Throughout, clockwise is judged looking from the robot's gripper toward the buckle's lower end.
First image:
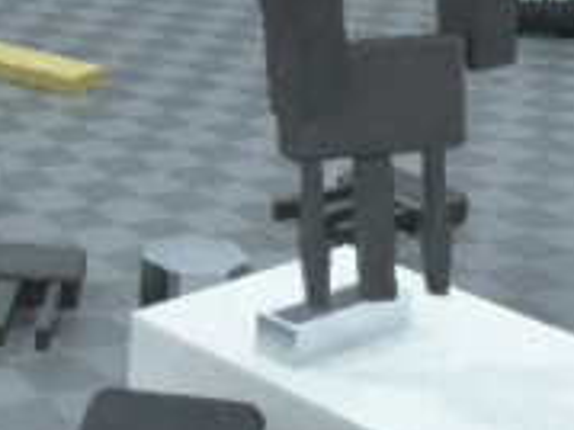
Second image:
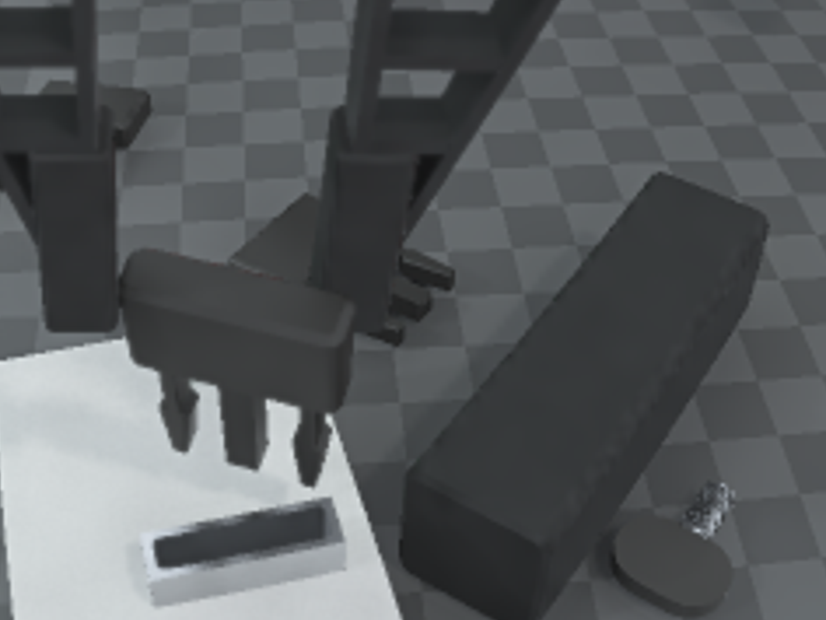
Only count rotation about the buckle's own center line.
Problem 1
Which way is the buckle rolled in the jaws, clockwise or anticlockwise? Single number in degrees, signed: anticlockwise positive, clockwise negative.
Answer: -21
